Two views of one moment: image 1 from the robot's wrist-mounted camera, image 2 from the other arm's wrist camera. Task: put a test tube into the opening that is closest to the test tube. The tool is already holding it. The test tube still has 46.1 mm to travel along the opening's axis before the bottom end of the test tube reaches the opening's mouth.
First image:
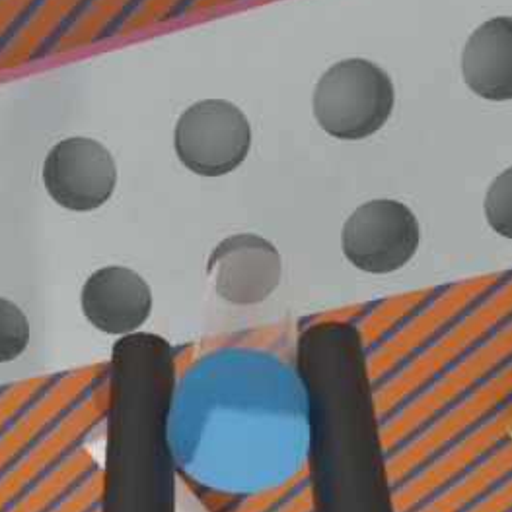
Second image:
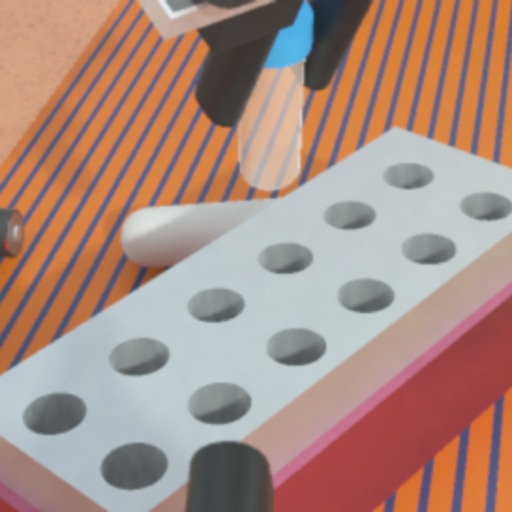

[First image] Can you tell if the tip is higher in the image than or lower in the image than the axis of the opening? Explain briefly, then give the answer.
Tip at [251, 284], opening at [244, 269]
Gap along the axis ≈ 46.1 mm
Pushed straight in, it lands at [243, 228]
Its miss has a component of 41.1 px up in the image
Scale that way ≈ 4.68 px/mm
Offset = 41.1 / 4.68 = 8.8 mm
So: Higher
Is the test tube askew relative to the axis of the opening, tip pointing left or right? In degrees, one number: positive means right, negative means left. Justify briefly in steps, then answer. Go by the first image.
Tip at [251, 284]
30 mm back along its center line: [241, 386]
If it were straight, that would be at [260, 345]
The difference has a component of 16.8 px left
At about 8.01 px/mm, that's 16.8 / 8.01 = 2.1 mm
Its tail end leans asin(2.1 / 30) = 4° that way, so its tip points right
So: 4
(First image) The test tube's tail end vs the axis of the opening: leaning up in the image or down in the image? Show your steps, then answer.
Tip at [251, 284]
30 mm back along its center line: [241, 386]
If it were straight, that would be at [260, 345]
The difference has a component of 43.2 px down in the image
At about 7.41 px/mm, that's 43.2 / 7.41 = 5.8 mm
Its tail end leans asin(5.8 / 30) = 11° that way, so its tip points up in the image
So: Down
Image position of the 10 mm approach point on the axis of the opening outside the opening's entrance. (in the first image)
[245, 281]
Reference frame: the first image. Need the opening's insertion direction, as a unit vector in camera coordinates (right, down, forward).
[0.12, -0.31, 0.94]
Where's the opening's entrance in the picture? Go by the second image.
[296, 346]
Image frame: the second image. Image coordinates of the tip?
[269, 171]
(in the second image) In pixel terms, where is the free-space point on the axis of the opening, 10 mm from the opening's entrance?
[295, 315]
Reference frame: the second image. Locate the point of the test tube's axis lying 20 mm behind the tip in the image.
[270, 100]
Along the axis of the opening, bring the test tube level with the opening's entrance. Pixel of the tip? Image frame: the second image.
[275, 330]
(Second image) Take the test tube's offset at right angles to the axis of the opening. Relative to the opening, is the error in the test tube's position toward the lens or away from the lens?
Away from the lens
